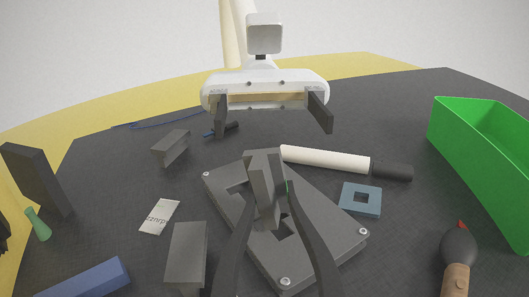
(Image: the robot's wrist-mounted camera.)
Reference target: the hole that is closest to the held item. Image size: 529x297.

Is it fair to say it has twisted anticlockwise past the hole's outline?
No
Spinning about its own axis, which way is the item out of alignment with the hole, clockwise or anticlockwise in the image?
It's out clockwise.
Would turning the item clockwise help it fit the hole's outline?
No.
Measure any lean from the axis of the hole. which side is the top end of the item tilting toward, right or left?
left
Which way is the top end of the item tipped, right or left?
It's tipped left.
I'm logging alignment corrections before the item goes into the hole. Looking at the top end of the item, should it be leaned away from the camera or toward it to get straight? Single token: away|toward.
toward
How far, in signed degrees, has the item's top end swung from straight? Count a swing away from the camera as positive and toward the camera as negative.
+2°
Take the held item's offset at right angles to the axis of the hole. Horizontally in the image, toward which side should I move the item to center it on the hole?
The right.
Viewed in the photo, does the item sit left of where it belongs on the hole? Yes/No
Yes
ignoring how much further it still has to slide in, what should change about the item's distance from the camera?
make it closer
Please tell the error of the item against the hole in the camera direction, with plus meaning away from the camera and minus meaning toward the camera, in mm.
+2.2 mm
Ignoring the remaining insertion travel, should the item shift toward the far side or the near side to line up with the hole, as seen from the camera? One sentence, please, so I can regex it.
It should shift toward the near side.
